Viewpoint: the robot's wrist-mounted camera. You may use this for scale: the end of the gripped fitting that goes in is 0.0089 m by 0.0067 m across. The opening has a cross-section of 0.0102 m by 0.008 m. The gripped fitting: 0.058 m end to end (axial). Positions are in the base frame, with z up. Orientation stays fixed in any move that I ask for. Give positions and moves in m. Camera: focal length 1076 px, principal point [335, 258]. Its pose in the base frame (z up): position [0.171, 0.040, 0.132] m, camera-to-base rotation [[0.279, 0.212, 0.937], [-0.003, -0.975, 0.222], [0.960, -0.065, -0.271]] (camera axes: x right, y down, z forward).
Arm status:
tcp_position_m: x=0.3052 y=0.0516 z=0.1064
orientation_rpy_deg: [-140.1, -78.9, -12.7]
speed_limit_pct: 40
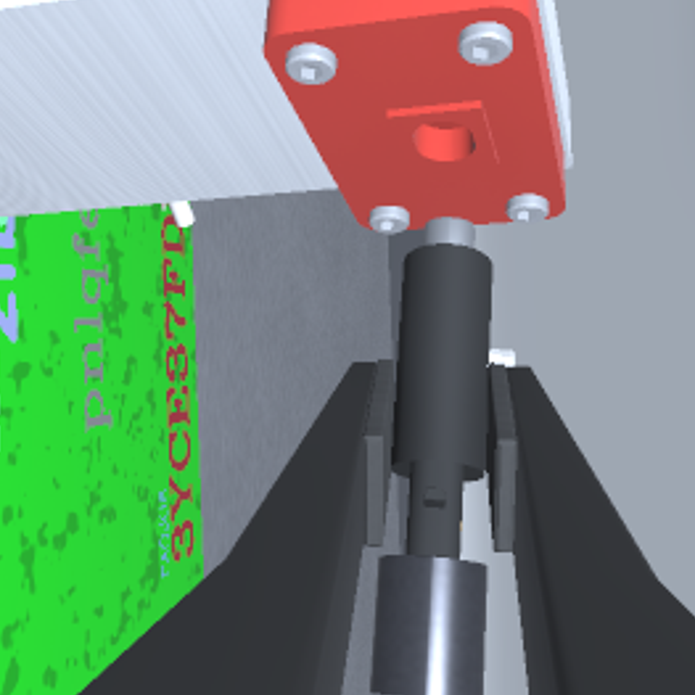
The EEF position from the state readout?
x=0.3052 y=0.0516 z=0.1064

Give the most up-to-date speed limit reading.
40%

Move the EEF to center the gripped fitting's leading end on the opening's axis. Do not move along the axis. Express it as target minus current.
x=-0.0038 y=0.0009 z=-0.0002
